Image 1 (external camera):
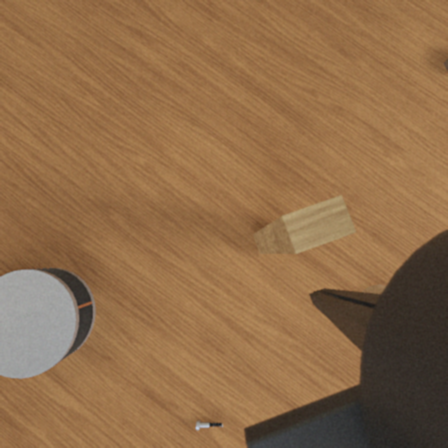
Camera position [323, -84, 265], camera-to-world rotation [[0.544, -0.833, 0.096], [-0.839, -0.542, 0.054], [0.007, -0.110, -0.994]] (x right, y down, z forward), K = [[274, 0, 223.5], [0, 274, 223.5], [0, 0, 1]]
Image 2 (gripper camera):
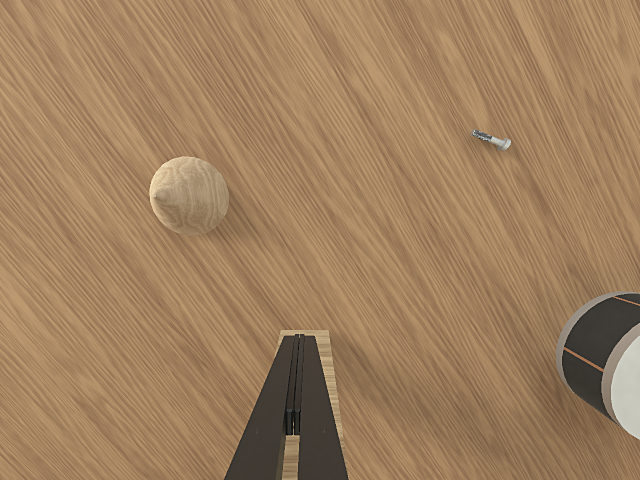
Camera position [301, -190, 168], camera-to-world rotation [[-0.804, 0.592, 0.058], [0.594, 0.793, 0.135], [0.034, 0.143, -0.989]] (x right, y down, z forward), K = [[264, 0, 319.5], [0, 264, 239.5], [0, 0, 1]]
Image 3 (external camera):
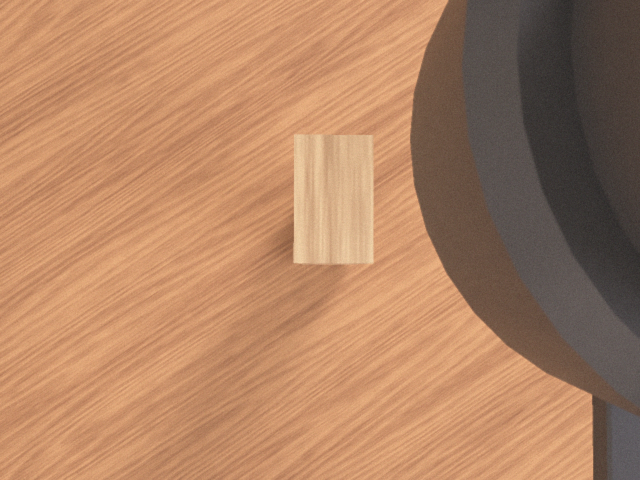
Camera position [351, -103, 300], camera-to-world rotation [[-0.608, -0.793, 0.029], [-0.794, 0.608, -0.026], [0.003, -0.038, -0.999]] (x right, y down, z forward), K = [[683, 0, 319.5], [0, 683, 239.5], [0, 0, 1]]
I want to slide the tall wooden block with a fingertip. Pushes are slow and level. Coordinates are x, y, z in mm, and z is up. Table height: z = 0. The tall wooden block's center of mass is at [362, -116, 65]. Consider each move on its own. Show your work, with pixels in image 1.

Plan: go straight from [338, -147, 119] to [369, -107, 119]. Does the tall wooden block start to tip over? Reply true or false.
Center of mass: [288, 233]
Path: [339, 298] to [304, 207]
The push is 119 mm up, and the edge of the base is 10 mm past the center of mass.
Tipping takes table friction over about 0.1, and most tables have more.
Answer: true

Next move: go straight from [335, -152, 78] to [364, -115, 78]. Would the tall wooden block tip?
Center of mass: [288, 233]
Path: [317, 295] to [292, 229]
The push is 78 mm up, and the edge of the base is 10 mm past the center of mass.
Tipping takes table friction over about 0.1, and most tables have more.
Answer: Yes
